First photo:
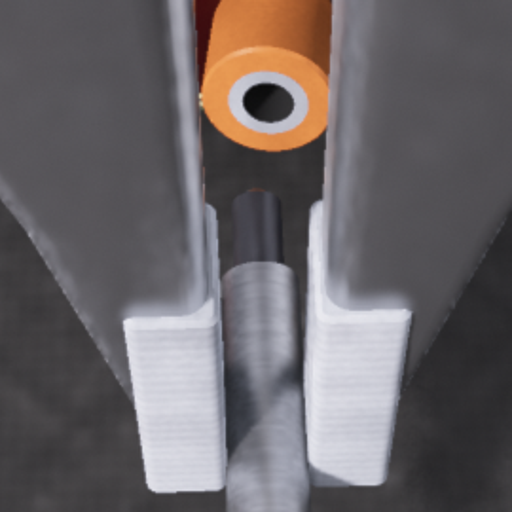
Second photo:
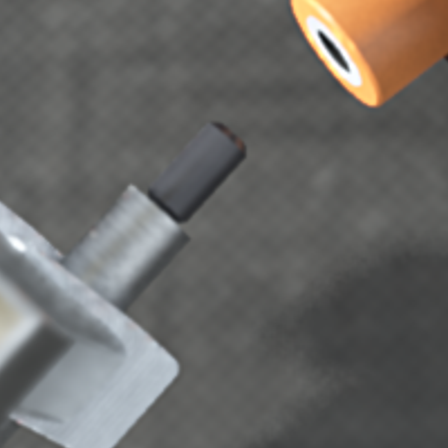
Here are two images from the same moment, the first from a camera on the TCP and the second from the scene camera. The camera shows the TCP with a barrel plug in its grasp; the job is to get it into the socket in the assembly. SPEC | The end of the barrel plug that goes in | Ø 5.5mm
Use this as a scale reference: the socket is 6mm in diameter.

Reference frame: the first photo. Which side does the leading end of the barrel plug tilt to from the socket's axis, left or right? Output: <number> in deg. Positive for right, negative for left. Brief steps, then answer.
Leading end at (256, 199)
30 mm back along its center line: (266, 440)
If it were straight, that would be at (227, 416)
The difference has a component of 42.3 px right
At about 9.81 px/mm, that's 42.3 / 9.81 = 4.3 mm
Its back end leans asin(4.3 / 30) = 8° that way, so its leading end points left
Answer: -8
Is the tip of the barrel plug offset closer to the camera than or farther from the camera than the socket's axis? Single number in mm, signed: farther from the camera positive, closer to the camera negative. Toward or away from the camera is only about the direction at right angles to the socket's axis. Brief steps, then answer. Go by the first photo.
The first photo: leading end at (256, 199), socket at (268, 102)
The second photo: leading end at (232, 133), socket at (334, 51)
Let g be the gap along the axis, d the offset away from the first photo's camera, and s the offset to the right in the first photo
s ≈ 0.1 mm
In the first photo it looks 10.3 mm out along the axis: 0.68 g + 0.74 d = 10.3
In the second photo it looks 13.9 mm out along the axis: 0.98 g + 0.2 d - 0.08 s = 13.9
Solving: g = 14.0 mm, d = 1.1 mm
Answer: +1.1
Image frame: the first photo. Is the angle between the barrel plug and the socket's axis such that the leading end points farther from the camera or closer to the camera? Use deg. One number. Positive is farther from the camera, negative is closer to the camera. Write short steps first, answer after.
Leading end at (256, 199)
30 mm back along its center line: (266, 440)
If it were straight, that would be at (227, 416)
The difference has a component of 23.2 px farther from the camera
At about 5.84 px/mm, that's 23.2 / 5.84 = 4.0 mm
Its back end leans asin(4.0 / 30) = 8° that way, so its leading end points closer to the camera
Answer: -8
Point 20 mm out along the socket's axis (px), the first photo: (251, 232)
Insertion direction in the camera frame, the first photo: [0.09, -0.85, 0.52]
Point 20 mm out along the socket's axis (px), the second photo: (184, 163)
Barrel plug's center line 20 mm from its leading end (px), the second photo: (101, 276)
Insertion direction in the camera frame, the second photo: [0.76, -0.58, 0.30]
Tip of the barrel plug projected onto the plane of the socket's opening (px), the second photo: (335, 56)
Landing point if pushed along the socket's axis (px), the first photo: (268, 110)
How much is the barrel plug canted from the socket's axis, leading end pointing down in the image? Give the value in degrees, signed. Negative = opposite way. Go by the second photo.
-11
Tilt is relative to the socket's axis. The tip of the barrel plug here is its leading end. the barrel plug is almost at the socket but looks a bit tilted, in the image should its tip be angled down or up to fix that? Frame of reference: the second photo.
its tip should be angled down.
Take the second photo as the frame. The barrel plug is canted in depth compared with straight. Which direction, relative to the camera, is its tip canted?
Toward the camera
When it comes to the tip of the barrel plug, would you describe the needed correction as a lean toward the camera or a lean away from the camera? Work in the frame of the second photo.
Away
